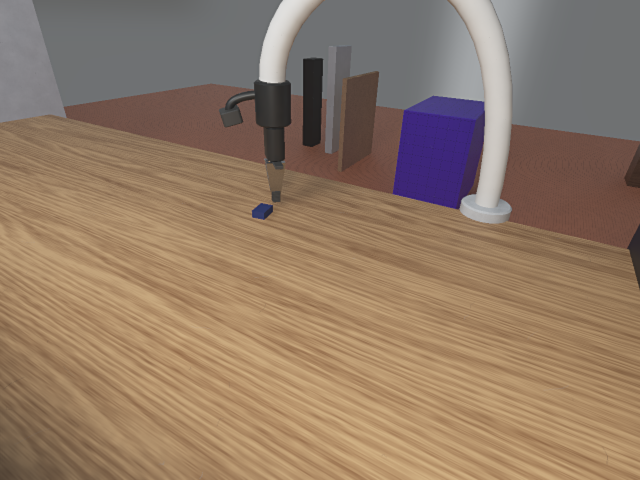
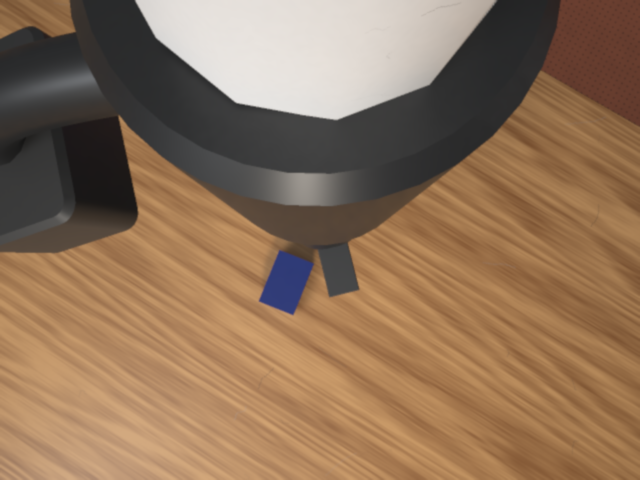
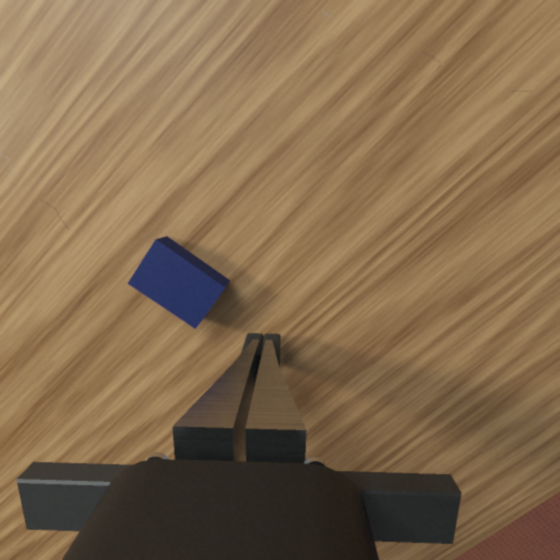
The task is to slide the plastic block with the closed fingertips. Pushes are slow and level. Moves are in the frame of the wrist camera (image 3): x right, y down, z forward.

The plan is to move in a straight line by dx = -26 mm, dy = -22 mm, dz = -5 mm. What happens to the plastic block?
It slides along with almost no turn.

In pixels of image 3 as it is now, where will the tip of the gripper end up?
(207, 301)
